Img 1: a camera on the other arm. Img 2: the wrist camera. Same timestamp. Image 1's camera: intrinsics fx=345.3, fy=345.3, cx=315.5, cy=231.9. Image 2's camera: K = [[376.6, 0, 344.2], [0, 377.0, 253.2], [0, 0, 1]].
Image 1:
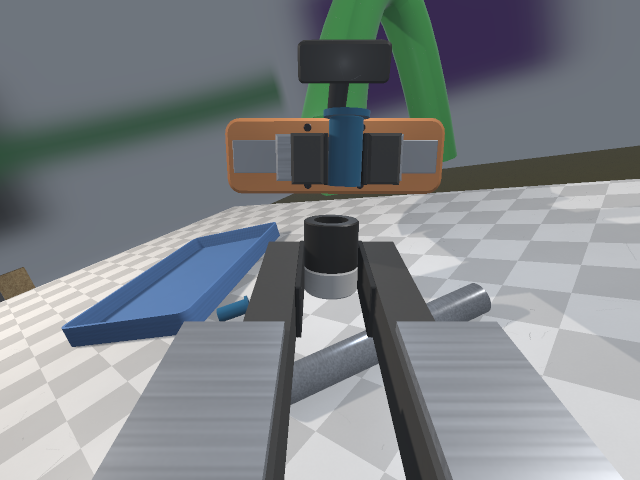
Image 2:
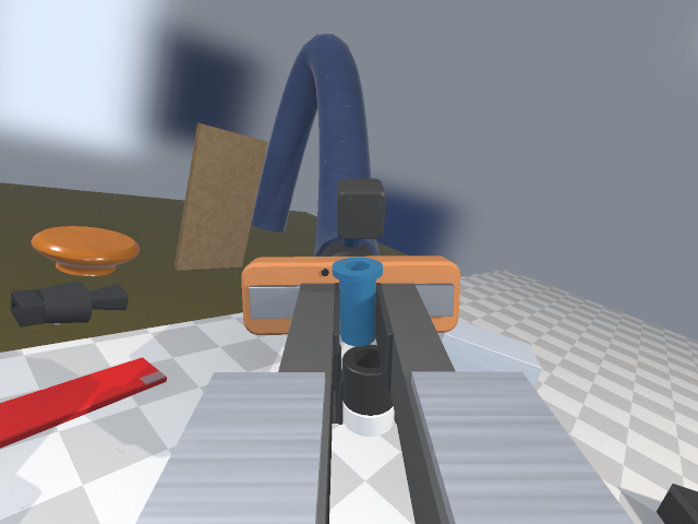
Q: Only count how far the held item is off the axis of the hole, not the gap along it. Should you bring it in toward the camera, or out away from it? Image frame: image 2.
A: Out away from it
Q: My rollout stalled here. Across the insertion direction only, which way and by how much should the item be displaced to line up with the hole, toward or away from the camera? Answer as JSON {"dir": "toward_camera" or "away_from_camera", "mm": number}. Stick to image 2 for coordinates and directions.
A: {"dir": "away_from_camera", "mm": 4.7}
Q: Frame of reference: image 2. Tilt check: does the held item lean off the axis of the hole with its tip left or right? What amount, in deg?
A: Right, 1.1°
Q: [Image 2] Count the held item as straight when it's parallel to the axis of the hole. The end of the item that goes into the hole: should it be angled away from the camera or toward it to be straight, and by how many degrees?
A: Toward the camera, 2.6°
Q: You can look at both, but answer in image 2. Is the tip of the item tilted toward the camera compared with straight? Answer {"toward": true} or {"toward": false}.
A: {"toward": false}
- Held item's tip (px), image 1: (343, 185)
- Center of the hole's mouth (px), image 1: (331, 219)
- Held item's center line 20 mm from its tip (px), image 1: (346, 121)
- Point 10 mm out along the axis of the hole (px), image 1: (331, 188)
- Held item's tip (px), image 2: (358, 336)
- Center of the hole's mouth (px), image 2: (369, 358)
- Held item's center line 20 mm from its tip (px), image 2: (357, 276)
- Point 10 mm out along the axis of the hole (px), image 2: (370, 330)
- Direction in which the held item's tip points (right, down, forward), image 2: [0.02, 0.94, 0.34]
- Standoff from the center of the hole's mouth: 10.4 mm
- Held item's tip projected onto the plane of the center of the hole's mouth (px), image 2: (357, 365)
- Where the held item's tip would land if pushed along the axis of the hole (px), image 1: (343, 217)
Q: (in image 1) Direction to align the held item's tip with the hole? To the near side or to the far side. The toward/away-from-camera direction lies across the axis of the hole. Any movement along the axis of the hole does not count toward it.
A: Near side
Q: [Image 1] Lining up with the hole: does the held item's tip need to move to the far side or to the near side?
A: Near side
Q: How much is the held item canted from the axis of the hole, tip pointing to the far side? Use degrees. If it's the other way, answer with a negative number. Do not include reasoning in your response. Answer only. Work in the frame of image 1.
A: -2.6
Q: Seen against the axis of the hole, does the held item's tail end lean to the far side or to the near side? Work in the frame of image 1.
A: Far side
